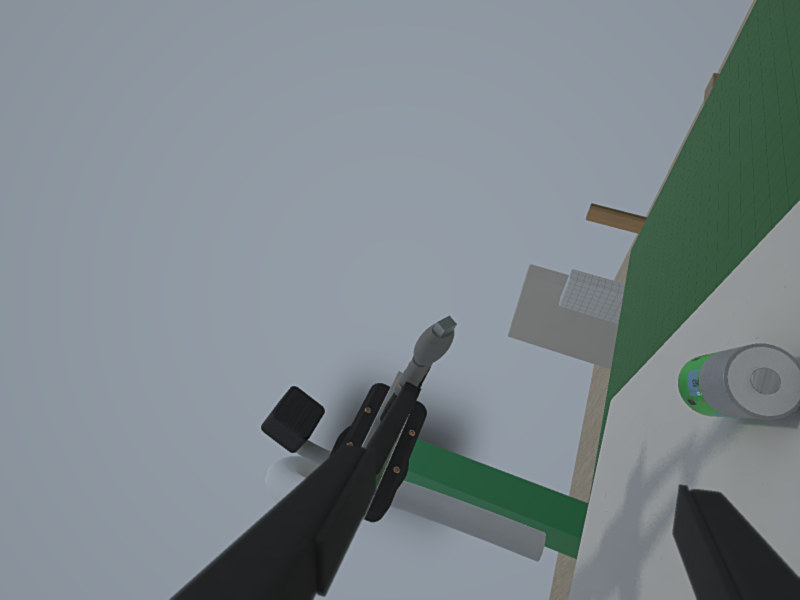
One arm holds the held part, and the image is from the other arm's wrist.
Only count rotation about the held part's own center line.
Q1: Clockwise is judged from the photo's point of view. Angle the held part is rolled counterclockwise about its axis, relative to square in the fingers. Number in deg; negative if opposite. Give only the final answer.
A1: -29

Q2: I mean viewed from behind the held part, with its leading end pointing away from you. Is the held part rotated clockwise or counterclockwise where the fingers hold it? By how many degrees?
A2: 29° counterclockwise

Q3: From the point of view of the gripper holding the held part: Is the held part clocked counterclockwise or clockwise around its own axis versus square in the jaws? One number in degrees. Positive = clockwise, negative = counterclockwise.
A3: -29

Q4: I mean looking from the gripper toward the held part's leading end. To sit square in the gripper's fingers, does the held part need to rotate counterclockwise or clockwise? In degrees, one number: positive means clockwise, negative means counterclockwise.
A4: 29
